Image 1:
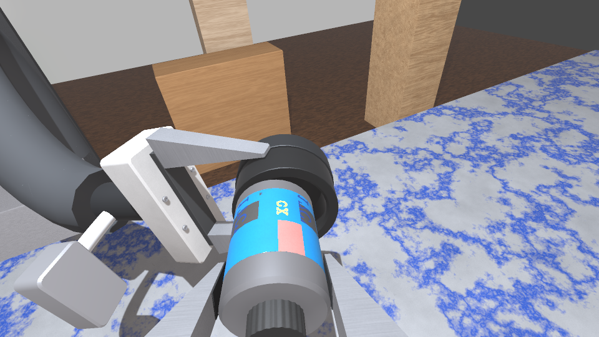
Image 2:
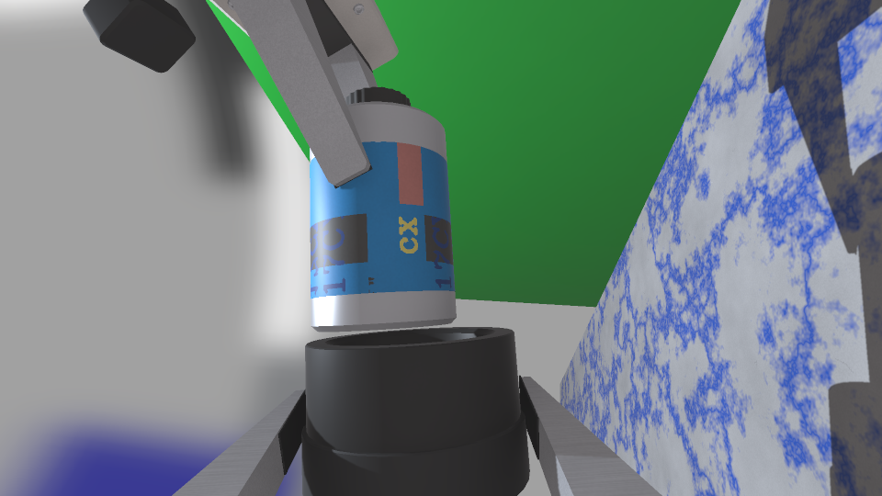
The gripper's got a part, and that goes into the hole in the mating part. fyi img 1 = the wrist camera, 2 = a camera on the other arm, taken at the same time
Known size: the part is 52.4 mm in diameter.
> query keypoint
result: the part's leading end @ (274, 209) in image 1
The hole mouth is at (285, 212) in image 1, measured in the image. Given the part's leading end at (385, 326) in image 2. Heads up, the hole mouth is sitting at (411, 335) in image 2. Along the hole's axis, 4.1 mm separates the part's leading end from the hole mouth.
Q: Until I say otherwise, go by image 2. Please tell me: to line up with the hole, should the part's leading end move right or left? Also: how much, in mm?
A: right, 9.5 mm
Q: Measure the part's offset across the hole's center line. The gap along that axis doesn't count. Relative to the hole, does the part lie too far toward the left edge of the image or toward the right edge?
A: It lies too far toward the left edge.
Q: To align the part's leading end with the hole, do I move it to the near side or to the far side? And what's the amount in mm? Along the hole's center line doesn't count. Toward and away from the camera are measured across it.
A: far side, 4.5 mm
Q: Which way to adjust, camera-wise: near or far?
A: Far.
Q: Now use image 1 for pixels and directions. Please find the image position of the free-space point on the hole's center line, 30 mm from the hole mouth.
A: (286, 244)
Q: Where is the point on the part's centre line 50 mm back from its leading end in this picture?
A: (275, 269)
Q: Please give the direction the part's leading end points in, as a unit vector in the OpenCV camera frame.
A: [-0.08, -0.53, 0.85]
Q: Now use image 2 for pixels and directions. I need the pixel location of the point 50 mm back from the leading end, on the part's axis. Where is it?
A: (381, 195)
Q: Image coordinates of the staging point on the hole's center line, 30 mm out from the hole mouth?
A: (408, 257)
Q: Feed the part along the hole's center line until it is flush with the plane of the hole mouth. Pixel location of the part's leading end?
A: (386, 338)
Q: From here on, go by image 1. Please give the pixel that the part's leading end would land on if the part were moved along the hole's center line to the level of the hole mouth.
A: (274, 205)
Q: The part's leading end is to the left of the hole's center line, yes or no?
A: yes
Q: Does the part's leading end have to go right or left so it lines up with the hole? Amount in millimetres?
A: right, 7.9 mm
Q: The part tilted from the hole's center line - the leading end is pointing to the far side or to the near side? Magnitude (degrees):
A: 0°
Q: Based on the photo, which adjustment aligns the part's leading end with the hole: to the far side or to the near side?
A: far side
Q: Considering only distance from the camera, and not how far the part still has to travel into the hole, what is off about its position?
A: It is too close to the camera
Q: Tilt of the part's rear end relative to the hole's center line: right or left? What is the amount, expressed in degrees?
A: right, 1°
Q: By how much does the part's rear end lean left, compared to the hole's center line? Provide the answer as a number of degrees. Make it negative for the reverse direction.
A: -1
